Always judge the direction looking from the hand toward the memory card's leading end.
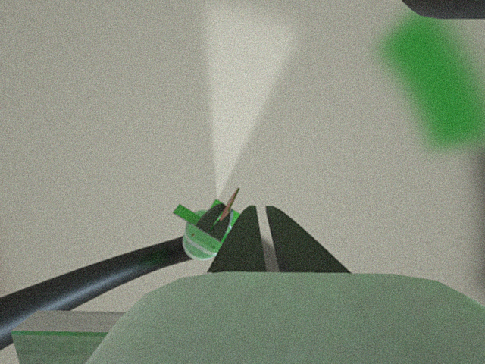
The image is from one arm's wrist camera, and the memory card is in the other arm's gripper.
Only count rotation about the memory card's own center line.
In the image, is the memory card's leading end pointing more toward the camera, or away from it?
Toward
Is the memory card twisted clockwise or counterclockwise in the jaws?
Clockwise
